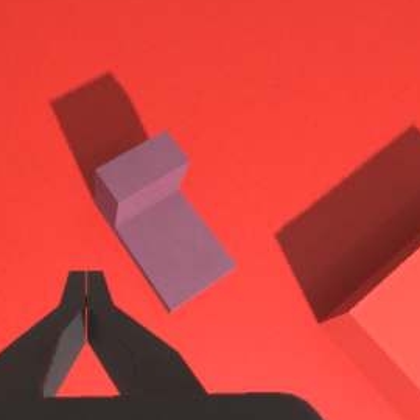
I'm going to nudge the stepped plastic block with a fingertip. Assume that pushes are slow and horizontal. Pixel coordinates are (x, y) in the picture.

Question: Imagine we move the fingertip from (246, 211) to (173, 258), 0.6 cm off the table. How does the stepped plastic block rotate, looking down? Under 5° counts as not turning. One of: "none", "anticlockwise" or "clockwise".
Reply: clockwise
